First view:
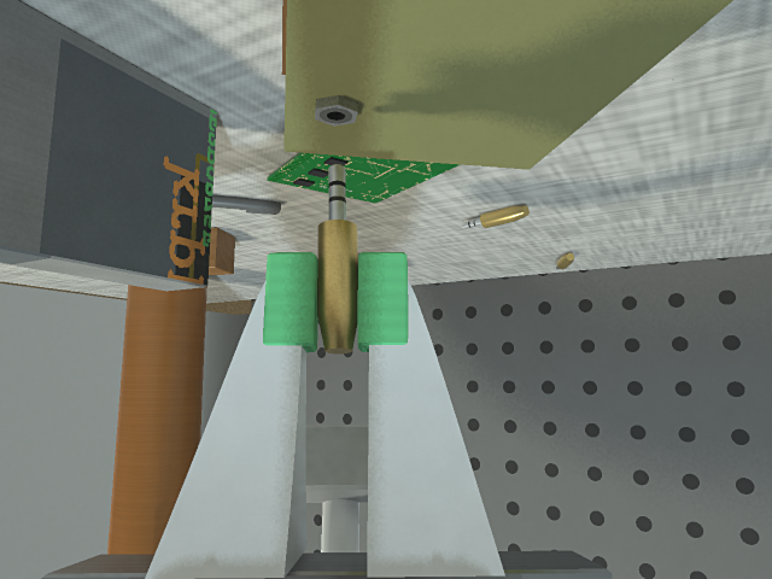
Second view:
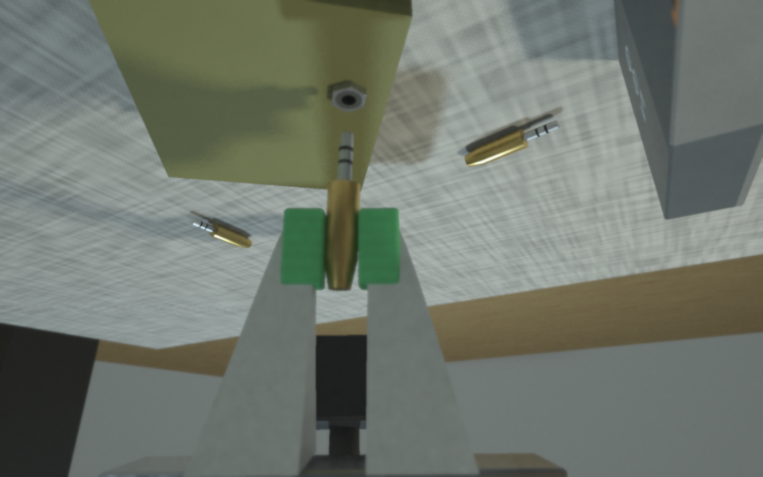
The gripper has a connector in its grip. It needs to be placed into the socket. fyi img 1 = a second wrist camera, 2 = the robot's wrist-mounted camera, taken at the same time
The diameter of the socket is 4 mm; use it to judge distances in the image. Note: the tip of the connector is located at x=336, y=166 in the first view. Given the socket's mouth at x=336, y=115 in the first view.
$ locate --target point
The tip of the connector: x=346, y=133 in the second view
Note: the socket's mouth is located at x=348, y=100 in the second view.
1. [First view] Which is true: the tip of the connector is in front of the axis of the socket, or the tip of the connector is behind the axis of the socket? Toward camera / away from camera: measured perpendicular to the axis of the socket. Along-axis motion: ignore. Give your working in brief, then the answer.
The first view: tip at x=336, y=166, socket at x=336, y=115
The second view: tip at x=346, y=133, socket at x=348, y=100
Let g be the gap along the axis, d the offset away from the first view's camera, and s the offset to the right in the first view
s ≈ 0.4 mm
In the first view it looks 10.3 mm out along the axis: 0.9 g + 0.44 d = 10.3
In the second view it looks 8.0 mm out along the axis: 0.76 g - 0.65 d - 0.01 s = 8.0
Solving: g = 11.1 mm, d = 0.7 mm
Answer: behind

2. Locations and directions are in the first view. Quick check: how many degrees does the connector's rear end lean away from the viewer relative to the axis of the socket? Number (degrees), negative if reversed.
-9

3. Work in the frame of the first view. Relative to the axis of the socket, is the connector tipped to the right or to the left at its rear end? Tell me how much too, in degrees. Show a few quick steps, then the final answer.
Tip at x=336, y=166
30 mm back along its center line: x=338, y=303
If it were straight, that would be at x=334, y=308
The difference has a component of 3.4 px to the right
At about 5.08 px/mm, that's 3.4 / 5.08 = 0.7 mm
Its rear end leans asin(0.7 / 30) = 1° that way, so its tip points to the left
Answer: right, 1°
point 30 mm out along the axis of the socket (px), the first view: x=333, y=254
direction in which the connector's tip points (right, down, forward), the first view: [-0.04, -0.95, 0.31]
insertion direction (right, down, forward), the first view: [0.00, -0.99, 0.16]
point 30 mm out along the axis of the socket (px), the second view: x=346, y=201
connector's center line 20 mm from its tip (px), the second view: x=343, y=209
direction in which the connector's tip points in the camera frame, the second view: [0.02, -0.97, 0.25]
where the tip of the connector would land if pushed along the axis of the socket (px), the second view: x=347, y=98
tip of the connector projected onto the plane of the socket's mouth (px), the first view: x=337, y=117

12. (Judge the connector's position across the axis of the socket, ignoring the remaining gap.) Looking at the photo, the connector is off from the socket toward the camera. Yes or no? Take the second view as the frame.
Yes

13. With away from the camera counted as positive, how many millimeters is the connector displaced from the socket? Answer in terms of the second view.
-0.7 mm
